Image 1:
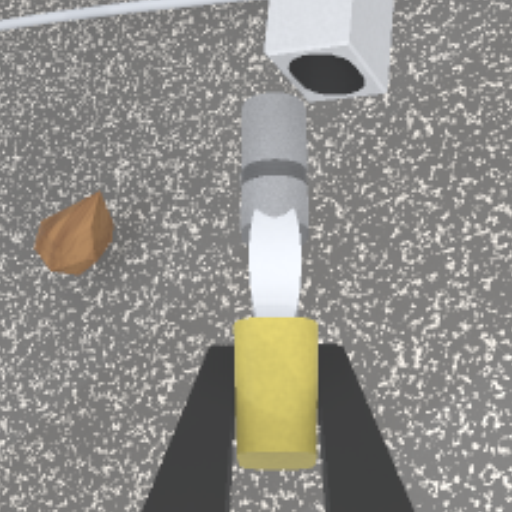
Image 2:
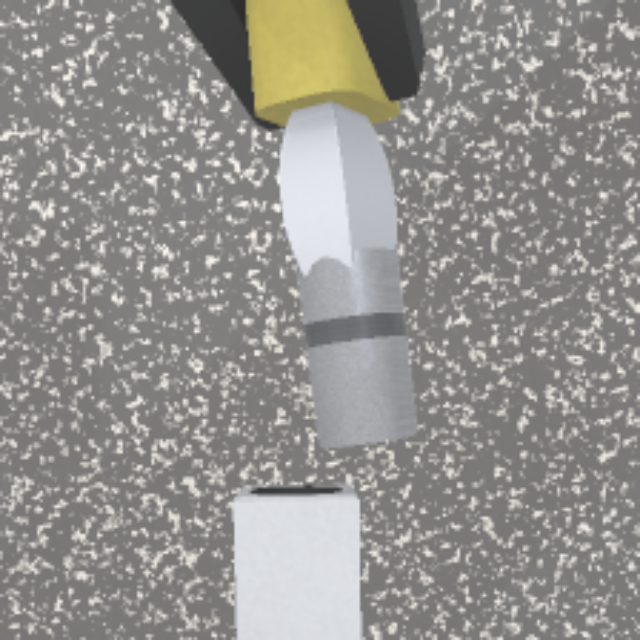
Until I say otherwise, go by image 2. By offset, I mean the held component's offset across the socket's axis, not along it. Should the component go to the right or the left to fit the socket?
It should go to the left.

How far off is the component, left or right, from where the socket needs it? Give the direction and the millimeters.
7 mm right

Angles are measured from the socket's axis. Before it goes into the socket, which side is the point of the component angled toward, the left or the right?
It's angled toward the right.
